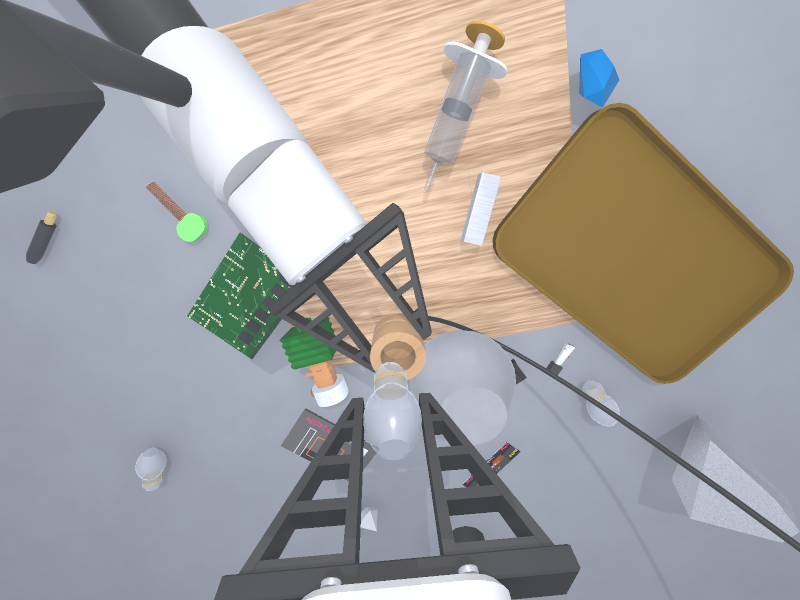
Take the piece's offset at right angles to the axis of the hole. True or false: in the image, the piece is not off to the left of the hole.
False
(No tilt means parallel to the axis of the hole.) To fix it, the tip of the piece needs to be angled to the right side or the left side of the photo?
It needs to be angled to the right side.
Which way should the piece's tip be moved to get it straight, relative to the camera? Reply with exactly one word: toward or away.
away
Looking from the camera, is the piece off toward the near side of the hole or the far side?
Far side
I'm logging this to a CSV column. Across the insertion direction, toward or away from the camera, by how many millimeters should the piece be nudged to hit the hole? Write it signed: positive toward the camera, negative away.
3.0
